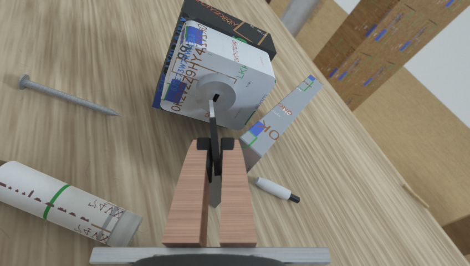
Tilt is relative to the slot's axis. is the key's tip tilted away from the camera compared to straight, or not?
yes

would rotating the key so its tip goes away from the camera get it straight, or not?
no

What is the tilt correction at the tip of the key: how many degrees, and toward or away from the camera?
2° toward the camera

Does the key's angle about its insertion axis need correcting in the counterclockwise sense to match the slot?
No.

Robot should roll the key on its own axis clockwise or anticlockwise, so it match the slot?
clockwise

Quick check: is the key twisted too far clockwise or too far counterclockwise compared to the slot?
counterclockwise

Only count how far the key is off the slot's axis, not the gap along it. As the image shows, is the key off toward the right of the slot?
No

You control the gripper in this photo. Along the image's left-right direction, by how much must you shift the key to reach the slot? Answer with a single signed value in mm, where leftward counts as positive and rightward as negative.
-2.9 mm

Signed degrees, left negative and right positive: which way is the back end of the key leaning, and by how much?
+3°

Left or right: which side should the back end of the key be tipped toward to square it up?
Left
